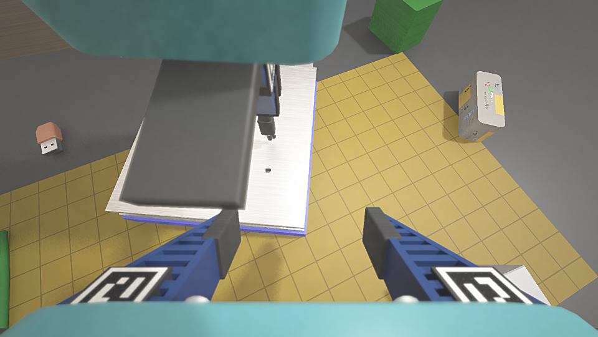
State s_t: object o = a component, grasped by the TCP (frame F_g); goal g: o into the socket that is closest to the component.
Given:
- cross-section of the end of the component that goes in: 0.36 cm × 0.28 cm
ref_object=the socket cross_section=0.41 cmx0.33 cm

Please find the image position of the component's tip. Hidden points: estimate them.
[270, 139]
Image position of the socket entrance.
[273, 136]
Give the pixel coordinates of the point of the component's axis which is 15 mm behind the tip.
[267, 128]
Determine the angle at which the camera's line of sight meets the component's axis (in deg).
28
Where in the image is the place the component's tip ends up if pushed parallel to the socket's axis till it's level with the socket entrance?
[270, 141]
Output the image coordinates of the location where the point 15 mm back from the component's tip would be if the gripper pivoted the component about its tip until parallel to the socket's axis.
[267, 127]
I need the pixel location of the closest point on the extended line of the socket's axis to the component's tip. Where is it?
[272, 133]
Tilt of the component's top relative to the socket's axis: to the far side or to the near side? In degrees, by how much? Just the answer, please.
3° to the near side
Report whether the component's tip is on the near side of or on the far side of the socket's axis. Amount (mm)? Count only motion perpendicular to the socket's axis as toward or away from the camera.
4 mm to the near side
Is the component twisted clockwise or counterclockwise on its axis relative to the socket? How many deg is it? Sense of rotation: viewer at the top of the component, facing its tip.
Hard to tell from this view: somewhere between 26° clockwise and 30° counterclockwise. I'd look again from closer, or from another side.
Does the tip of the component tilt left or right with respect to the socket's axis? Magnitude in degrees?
0°
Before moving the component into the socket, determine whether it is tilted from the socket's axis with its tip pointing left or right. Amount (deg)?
0°
